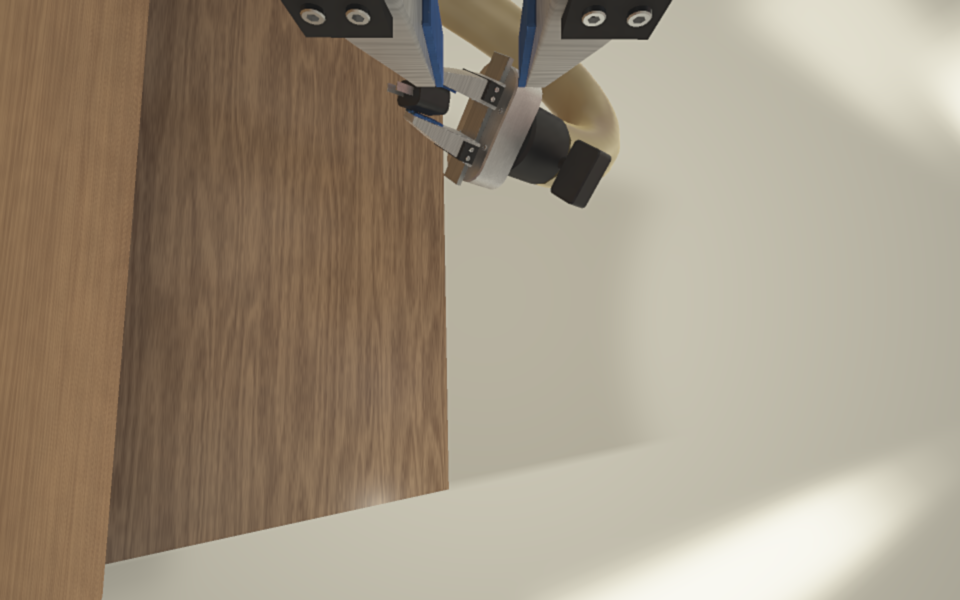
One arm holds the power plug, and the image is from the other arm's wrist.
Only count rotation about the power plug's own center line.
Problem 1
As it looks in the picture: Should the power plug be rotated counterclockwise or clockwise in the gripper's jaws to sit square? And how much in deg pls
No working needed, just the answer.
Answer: 20° clockwise

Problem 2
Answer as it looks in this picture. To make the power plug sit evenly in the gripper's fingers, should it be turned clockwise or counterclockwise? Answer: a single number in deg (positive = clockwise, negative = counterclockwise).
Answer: 20

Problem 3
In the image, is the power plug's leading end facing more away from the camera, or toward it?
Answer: toward

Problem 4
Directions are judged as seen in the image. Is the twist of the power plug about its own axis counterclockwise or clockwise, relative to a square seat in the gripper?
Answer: counterclockwise

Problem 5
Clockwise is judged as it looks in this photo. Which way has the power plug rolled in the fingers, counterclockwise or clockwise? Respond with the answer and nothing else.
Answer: counterclockwise
